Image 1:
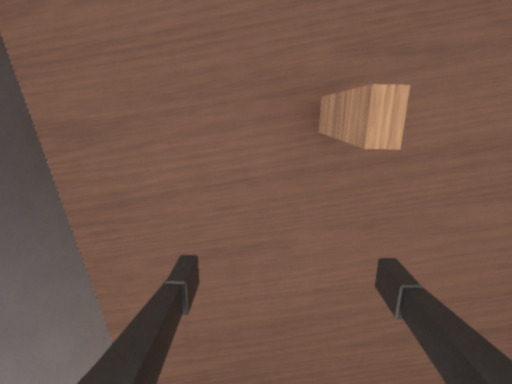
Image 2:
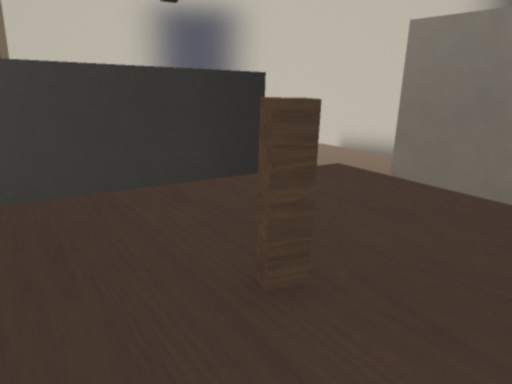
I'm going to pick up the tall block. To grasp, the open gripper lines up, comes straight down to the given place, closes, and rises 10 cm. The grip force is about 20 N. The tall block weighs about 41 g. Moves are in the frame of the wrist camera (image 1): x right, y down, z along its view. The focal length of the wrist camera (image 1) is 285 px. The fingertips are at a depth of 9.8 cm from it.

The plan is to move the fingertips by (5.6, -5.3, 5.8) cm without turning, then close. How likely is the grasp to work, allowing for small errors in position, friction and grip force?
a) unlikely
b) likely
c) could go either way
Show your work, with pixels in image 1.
Open fingertips: (321, 144) and (433, 145)
Their height above the table: 11.0 cm
Way in: clear.
The fingers overlap it by 1.1 cm from their tips.
Width at the pads: 1.7 cm
Once gripped, the pads press on it head-on.
Weight: about 41 g
Center of mass: (350, 116), 1.4 cm horizontally from the middle of where it's gripped
The pads can hold that.
Answer: b

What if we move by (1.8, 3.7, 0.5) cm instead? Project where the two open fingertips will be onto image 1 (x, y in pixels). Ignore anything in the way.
(250, 365) and (418, 369)

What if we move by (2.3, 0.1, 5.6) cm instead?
(262, 243) and (375, 245)
